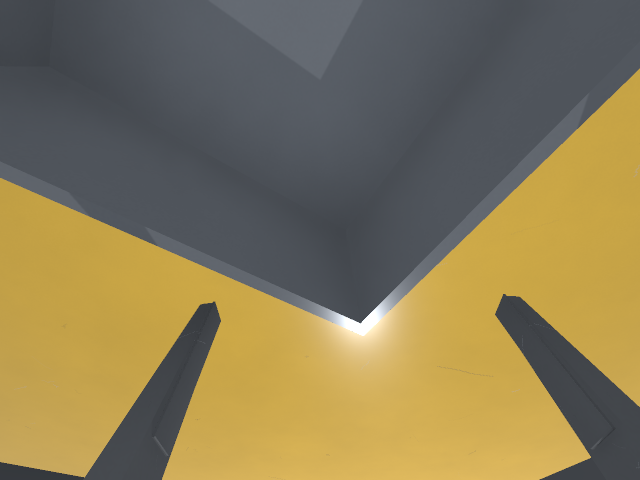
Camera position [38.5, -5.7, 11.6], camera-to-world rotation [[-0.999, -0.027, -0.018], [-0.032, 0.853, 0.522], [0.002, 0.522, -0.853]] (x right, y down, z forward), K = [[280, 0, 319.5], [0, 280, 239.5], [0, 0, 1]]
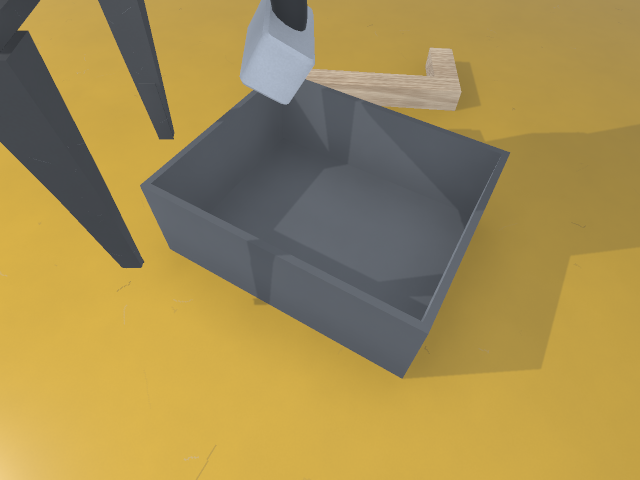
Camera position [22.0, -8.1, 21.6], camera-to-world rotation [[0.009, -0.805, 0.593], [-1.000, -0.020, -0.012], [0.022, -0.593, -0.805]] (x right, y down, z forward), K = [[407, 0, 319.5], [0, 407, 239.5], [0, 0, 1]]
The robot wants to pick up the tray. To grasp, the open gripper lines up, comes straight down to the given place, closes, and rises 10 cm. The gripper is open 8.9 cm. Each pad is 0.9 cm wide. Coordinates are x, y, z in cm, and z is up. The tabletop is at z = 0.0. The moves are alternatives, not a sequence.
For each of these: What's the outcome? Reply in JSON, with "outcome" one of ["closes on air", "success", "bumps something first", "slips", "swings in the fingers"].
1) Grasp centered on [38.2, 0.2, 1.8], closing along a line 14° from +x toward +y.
{"outcome": "slips"}
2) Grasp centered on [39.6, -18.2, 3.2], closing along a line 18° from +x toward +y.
{"outcome": "slips"}
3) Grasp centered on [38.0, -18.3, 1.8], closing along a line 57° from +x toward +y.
{"outcome": "success"}
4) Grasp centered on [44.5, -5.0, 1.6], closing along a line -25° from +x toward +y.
{"outcome": "success"}
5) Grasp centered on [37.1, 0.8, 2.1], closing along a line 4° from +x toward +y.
{"outcome": "slips"}
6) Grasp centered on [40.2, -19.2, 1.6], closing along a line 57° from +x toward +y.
{"outcome": "bumps something first"}
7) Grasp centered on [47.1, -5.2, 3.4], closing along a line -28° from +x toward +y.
{"outcome": "bumps something first"}
